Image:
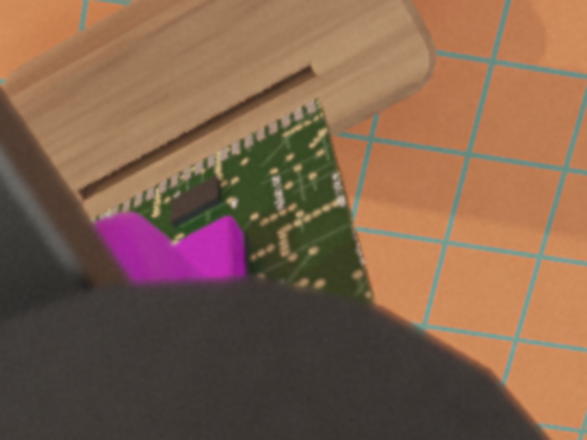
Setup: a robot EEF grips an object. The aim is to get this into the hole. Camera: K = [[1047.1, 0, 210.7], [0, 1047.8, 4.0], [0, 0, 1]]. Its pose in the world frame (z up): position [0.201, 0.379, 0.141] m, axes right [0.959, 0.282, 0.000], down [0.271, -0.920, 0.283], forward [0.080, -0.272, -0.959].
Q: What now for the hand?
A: It's lined up and straight, so slide it straight in.
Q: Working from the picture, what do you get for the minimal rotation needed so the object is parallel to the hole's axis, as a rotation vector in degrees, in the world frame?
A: [0, 0, 0]
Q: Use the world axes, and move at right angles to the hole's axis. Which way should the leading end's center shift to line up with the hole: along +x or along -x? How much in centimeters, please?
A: 0.0 cm
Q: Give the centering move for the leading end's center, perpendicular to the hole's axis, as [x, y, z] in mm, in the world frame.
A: [0.0, 0.0, 0.0]
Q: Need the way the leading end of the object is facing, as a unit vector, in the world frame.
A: [0.00, 0.00, -1.00]
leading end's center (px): (193, 169)
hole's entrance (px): (195, 136)
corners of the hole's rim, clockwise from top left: (76, 192), (310, 66), (317, 77), (83, 203)
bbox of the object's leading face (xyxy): [70, 97, 321, 238]
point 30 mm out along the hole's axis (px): (191, 231)
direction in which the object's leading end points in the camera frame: [0.00, -0.28, 0.96]
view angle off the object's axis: 25 degrees
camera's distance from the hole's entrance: 16.3 cm
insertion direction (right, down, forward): [0.00, -0.28, 0.96]
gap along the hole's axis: 1.2 cm
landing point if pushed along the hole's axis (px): (195, 136)
